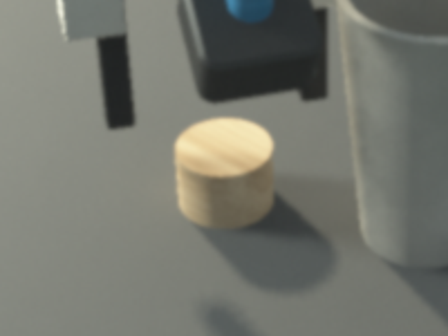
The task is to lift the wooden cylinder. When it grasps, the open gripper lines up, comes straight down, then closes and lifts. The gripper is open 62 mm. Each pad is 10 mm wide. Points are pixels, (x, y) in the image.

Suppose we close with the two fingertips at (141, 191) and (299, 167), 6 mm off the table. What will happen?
It's held firmly, and lifts cleanly.
